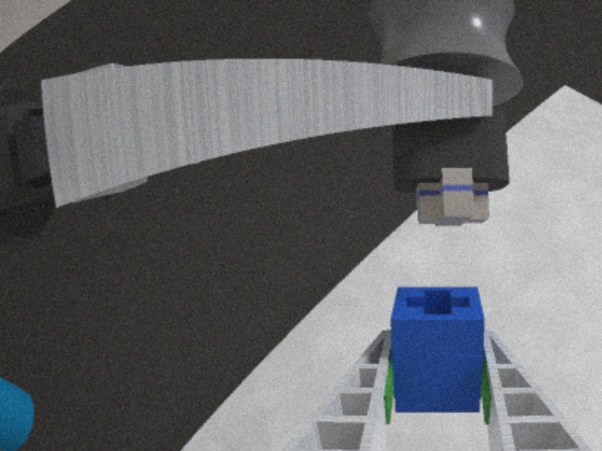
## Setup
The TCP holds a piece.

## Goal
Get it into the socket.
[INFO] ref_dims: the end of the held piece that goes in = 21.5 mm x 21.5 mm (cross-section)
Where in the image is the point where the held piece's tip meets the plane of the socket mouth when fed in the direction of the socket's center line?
(452, 303)
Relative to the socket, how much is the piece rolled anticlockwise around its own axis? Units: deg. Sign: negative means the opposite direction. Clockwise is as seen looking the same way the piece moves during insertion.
8
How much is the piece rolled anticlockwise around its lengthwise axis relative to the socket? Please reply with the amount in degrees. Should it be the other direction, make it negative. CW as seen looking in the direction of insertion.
8
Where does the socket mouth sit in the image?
(437, 301)
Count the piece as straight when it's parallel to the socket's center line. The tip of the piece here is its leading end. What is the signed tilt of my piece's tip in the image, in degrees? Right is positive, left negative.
3°
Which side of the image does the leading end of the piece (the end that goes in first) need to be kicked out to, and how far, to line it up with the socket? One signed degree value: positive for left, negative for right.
3°
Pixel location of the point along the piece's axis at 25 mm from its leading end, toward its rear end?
(449, 146)
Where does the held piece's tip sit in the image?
(453, 221)
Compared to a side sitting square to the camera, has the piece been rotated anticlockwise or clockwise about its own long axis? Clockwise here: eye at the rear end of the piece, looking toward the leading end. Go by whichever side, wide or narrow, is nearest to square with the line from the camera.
Anticlockwise
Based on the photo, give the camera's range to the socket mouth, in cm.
16.1 cm
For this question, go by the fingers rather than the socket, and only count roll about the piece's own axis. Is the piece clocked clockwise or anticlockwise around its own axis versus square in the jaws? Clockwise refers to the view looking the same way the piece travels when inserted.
Clockwise
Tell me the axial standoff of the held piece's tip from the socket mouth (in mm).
28.2
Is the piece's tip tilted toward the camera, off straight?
Yes.
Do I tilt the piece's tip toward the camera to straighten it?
No.
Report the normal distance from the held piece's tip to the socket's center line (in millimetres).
5.3
